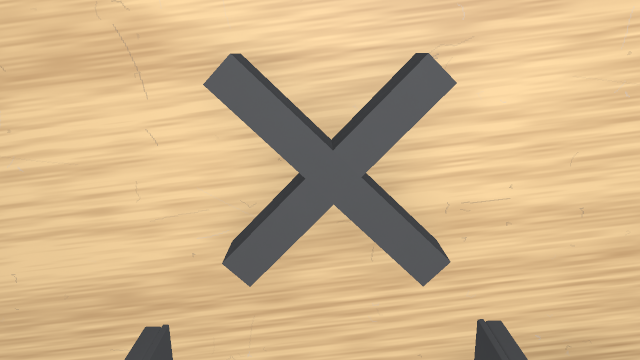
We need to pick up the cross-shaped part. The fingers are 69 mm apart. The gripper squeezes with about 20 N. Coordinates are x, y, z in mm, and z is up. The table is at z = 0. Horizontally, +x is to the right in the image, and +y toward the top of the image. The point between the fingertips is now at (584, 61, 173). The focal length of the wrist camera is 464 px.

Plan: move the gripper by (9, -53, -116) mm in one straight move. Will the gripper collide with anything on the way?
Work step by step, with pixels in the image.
Path of the gripper's tip: (323, 354) to (338, 300)
Height above the table: 173 mm to 58 mm
Nothing is in the way.
Answer: No.
